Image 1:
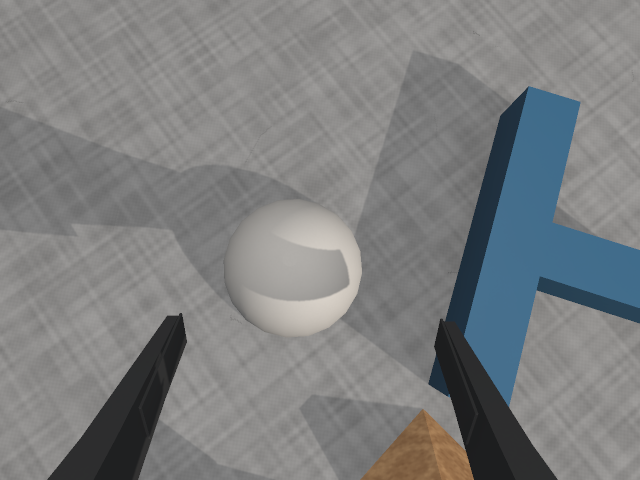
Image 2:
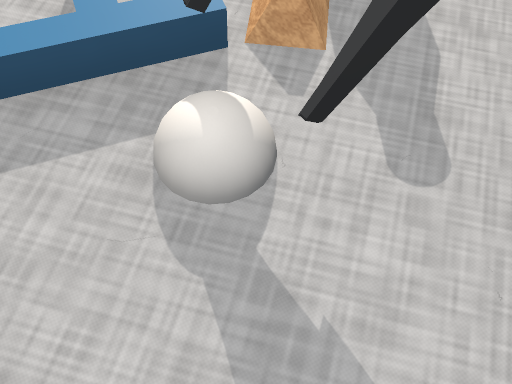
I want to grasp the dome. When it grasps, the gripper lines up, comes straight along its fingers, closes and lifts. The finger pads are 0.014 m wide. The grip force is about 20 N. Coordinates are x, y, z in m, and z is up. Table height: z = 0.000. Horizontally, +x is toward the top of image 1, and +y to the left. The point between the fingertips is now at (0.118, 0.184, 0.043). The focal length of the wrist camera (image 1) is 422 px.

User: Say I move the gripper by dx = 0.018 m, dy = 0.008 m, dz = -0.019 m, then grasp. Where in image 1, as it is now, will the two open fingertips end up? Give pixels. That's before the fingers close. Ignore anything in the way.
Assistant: (180, 282) and (401, 286)

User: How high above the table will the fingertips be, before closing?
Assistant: 0.025 m

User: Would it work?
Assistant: No

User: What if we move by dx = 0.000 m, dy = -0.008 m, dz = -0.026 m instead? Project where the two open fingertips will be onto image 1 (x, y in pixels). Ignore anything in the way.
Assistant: (223, 325) and (438, 329)

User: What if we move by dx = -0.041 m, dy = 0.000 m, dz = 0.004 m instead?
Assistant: (174, 452) and (446, 457)
